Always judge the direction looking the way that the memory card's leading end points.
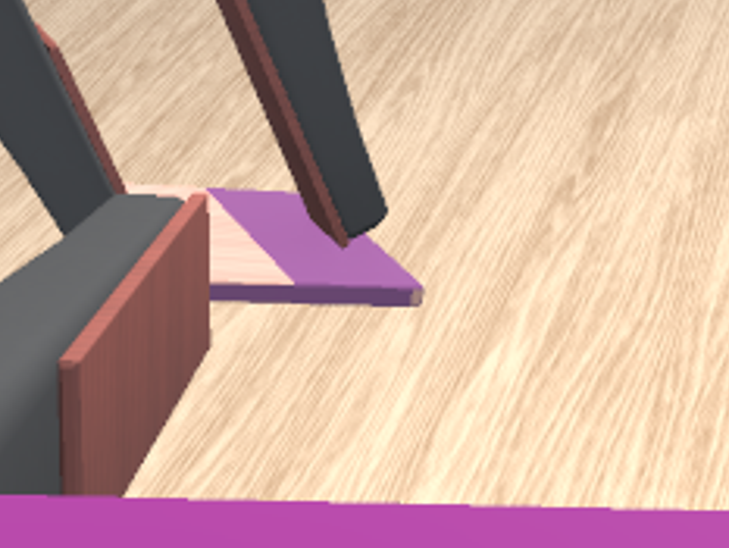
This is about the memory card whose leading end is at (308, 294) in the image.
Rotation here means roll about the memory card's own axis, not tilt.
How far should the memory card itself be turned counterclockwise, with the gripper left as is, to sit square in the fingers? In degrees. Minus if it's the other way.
-31.6
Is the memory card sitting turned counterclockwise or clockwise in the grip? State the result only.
counterclockwise
